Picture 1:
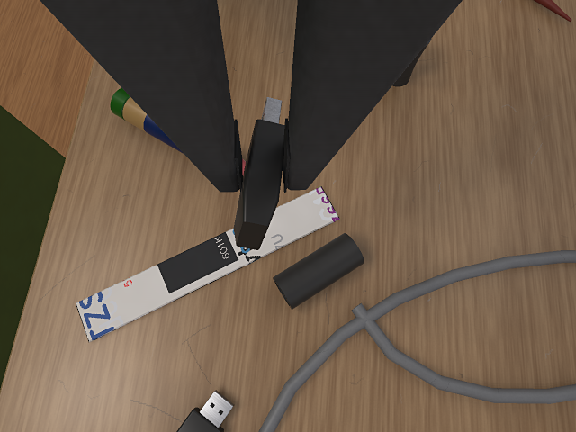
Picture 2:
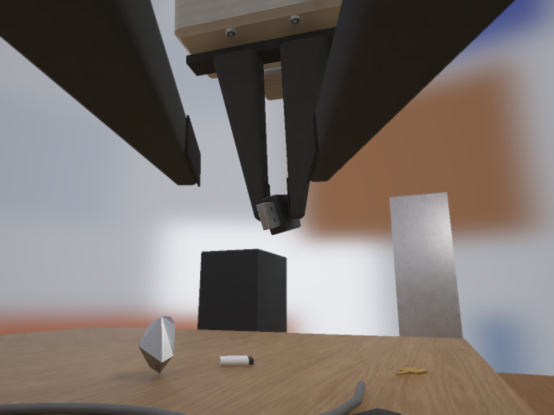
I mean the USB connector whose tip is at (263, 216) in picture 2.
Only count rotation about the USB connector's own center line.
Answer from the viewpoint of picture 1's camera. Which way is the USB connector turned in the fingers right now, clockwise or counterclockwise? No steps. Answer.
clockwise
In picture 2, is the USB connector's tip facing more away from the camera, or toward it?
toward
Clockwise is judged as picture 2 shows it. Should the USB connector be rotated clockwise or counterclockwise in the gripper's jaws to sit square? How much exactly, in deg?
clockwise, 12 degrees
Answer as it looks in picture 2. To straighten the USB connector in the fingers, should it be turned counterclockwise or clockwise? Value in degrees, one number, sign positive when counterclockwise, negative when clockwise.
-12
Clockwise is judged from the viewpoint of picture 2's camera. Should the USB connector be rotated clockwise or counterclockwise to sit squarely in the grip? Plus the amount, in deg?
clockwise, 12 degrees
